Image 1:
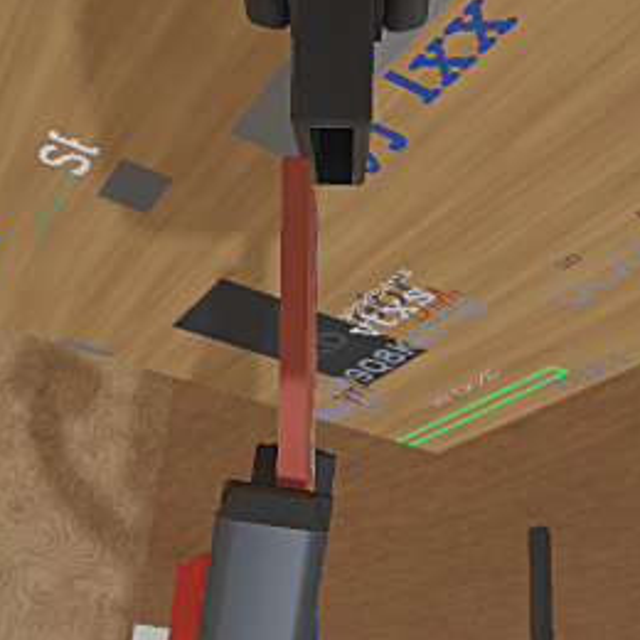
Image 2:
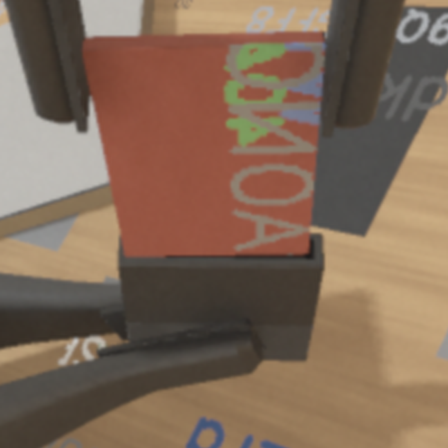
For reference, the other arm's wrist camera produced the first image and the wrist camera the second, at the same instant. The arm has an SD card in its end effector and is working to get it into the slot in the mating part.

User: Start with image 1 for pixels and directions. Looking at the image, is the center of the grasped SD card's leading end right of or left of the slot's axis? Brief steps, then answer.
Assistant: Leading end at x=302, y=189, slot at x=333, y=160
Gap along the axis ≈ 2.8 mm
Pushed straight in, it lands at x=303, y=158
Its miss has a component of 30.2 px left
Scale that way ≈ 11.12 px/mm
Offset = 30.2 / 11.12 = 2.7 mm
Final answer: left
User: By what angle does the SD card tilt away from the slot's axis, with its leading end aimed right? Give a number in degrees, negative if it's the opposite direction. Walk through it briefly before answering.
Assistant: Leading end at x=302, y=189
20 mm back along its center line: x=299, y=412
If it were straight, that would be at x=299, y=412
The difference has a component of 0.4 px right
At about 11.17 px/mm, that's 0.4 / 11.17 = 0.0 mm
Its tail end leans asin(0.0 / 20) = 0° that way
Final answer: 0
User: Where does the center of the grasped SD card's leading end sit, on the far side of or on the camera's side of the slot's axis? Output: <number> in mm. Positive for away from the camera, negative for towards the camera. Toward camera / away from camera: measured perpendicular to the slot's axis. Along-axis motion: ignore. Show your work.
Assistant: Image 1: leading end at x=302, y=189, slot at x=333, y=160
Image 2: leading end at x=216, y=249, slot at x=221, y=247
Let g be the gap along the axis, d the offset away from image 1's camera, and s the offset to the right in image 1
s ≈ -2.7 mm
In image 1 it looks 2.7 mm out along the axis: 0.98 g + 0.19 d = 2.7
In image 2 it looks -0.7 mm across the axis (right is positive): 1.0 d + 0.02 s = -0.7
Solving: g = 2.9 mm, d = -0.6 mm
Final answer: -0.6
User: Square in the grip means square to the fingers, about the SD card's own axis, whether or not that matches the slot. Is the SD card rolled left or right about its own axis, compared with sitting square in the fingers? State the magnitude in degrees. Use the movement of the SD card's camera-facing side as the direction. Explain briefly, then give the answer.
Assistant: Across its leading end, its midline runs from x=291, y=189 to x=314, y=189
Square in the fingers, that would run from x=291, y=189 to x=314, y=189
So it's rolled about 0°
Final answer: 0°
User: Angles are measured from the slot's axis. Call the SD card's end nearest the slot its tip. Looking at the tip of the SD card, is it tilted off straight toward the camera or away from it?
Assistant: Away
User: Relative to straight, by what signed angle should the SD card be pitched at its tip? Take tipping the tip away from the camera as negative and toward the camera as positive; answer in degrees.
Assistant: +3°
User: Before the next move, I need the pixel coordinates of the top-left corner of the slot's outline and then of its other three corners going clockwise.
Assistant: x=308, y=127, x=354, y=128, x=352, y=184, x=318, y=183
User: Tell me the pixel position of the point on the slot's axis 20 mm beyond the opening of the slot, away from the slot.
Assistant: x=329, y=381
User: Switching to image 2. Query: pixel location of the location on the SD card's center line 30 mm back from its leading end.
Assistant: x=204, y=56
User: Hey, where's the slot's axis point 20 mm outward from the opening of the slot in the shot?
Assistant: x=223, y=135
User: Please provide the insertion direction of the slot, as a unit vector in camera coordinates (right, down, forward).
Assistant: [-0.02, 0.46, 0.89]
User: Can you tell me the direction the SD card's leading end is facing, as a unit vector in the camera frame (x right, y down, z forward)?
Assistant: [0.03, 0.47, 0.88]
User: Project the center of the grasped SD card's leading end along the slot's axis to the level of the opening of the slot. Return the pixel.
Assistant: x=216, y=263
